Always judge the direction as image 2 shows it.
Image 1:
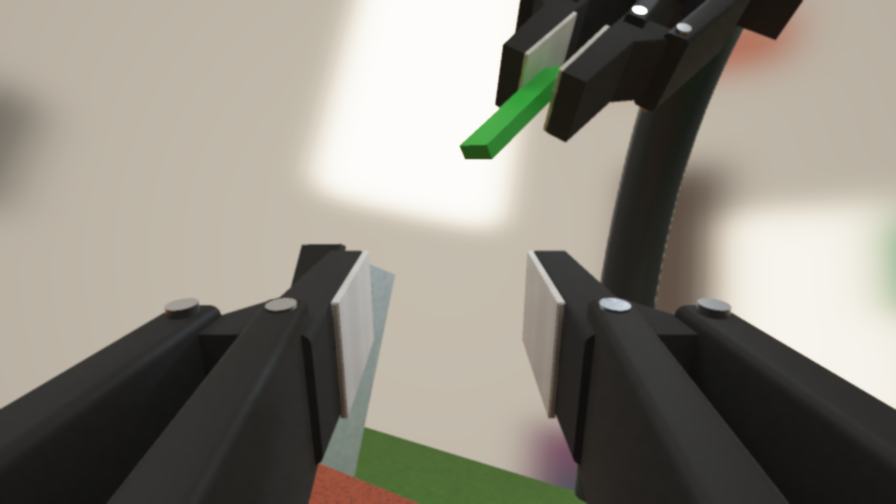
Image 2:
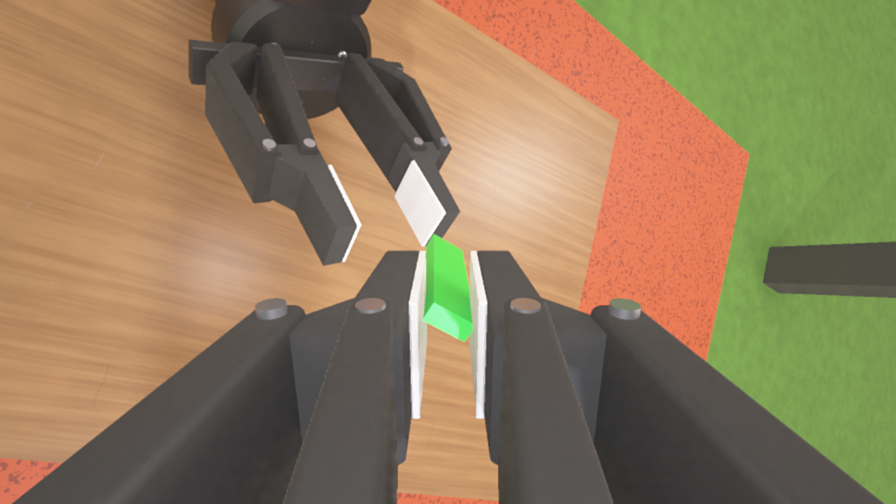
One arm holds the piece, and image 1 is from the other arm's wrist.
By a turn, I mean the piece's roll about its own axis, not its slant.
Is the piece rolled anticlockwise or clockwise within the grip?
clockwise
